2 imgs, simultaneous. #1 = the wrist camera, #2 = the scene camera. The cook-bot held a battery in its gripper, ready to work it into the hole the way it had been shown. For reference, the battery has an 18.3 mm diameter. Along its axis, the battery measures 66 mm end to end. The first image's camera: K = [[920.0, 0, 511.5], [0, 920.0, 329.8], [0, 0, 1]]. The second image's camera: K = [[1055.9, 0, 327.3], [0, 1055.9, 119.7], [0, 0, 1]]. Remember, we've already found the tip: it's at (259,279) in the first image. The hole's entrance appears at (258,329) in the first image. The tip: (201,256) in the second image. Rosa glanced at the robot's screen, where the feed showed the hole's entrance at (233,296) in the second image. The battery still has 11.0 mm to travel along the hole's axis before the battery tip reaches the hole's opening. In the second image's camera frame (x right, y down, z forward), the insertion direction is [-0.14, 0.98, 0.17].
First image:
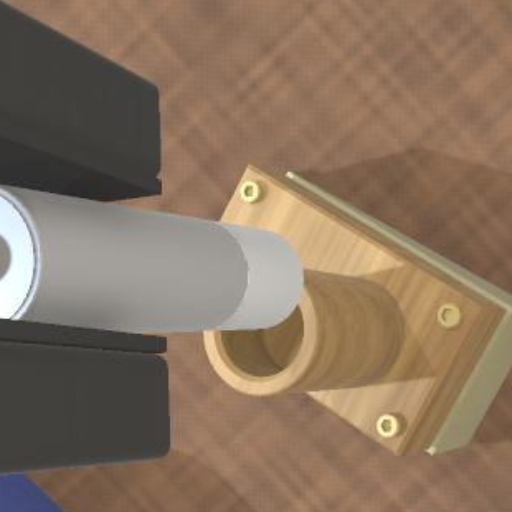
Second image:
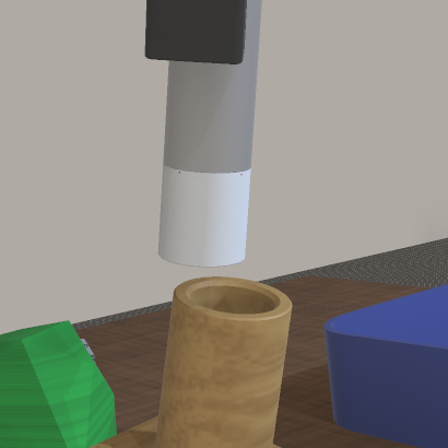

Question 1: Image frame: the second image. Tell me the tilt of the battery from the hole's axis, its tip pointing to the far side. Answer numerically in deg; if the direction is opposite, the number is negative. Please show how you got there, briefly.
If it were straight, the battery would be seen about 72° from end-on
It's seen about 75° from end-on
Its rear end leans 75 - 72 = 3° to the far side, so its tip points to the near side
Answer: -3
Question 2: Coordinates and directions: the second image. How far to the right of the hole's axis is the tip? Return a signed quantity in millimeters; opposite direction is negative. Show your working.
Tip at (201,256), hole at (233,296)
Gap along the axis ≈ 11.0 mm
Pushed straight in, it lands at (195,305)
Its miss has a component of 36.3 px left
Scale that way ≈ 4.61 px/mm
Offset = 36.3 / 4.61 = 7.9 mm
Answer: -7.9
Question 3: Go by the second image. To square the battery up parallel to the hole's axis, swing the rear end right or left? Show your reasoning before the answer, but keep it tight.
Tip at (201,256)
30 mm back along its center line: (210,116)
If it were straight, that would be at (219,118)
The difference has a component of 9.1 px left
At about 4.85 px/mm, that's 9.1 / 4.85 = 1.9 mm
Its rear end leans asin(1.9 / 30) = 4° that way, so its tip points right
Answer: right
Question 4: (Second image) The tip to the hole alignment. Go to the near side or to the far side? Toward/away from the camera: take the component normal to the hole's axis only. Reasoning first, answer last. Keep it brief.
The second image: tip at (201,256), hole at (233,296)
The first image: tip at (259,279), hole at (258,329)
Let g be the gap along the axis, d the offset away from the second image's camera, and s the offset to the right in the second image
s ≈ -7.9 mm
In the second image it looks 7.5 mm out along the axis: 0.94 g + 0.34 d + 0.01 s = 7.5
In the first image it looks -9.2 mm across the axis (down is positive): 0.99 d + 0.13 s = -9.2
Solving: g = 11.0 mm, d = -8.3 mm
Answer: far side
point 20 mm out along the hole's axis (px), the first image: (194,326)
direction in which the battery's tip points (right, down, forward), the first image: [0.24, -0.02, 0.97]
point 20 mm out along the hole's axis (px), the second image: (244,209)
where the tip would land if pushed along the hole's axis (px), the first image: (290,283)
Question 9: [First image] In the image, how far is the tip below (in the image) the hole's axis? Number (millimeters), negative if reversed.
-9.5
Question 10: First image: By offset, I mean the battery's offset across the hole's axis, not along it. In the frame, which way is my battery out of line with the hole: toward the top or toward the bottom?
top
